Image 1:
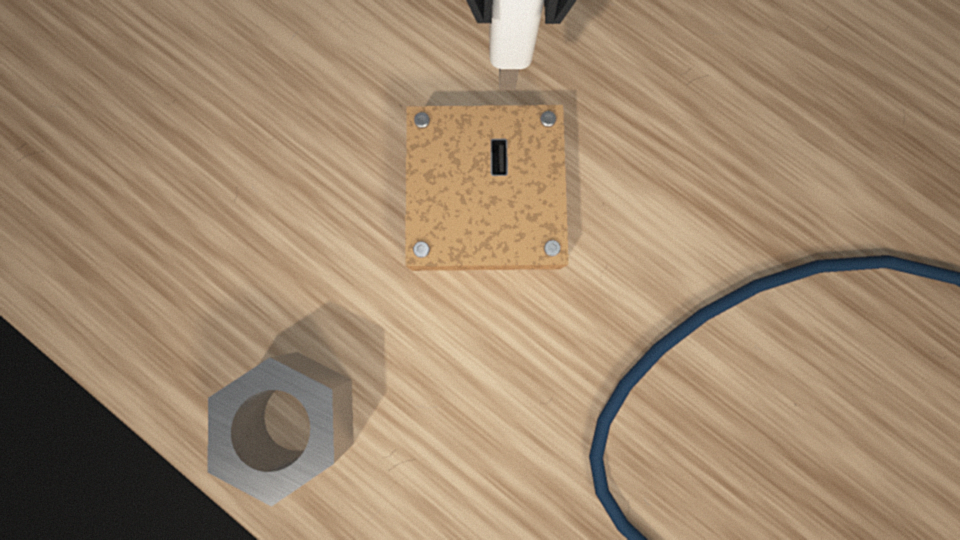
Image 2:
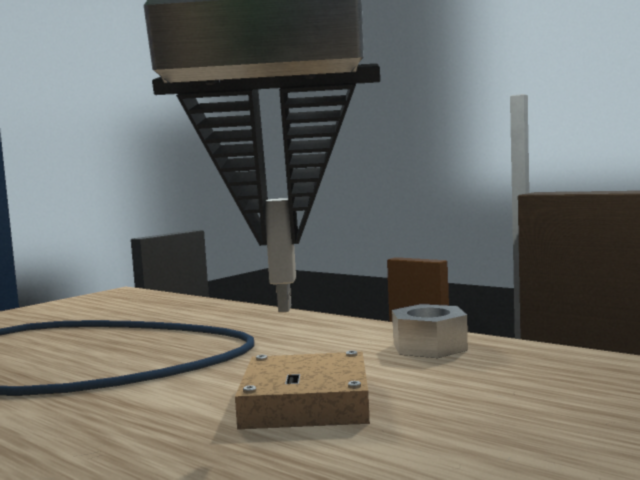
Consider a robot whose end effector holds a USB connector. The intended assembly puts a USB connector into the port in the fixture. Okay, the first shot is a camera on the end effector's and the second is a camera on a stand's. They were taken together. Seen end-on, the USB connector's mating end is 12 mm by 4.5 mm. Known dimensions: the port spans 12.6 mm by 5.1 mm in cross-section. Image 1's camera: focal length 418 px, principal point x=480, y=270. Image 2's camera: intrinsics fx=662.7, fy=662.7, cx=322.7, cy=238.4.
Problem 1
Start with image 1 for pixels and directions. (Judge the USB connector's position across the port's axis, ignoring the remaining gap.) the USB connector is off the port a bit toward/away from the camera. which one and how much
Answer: away, 11.3 mm
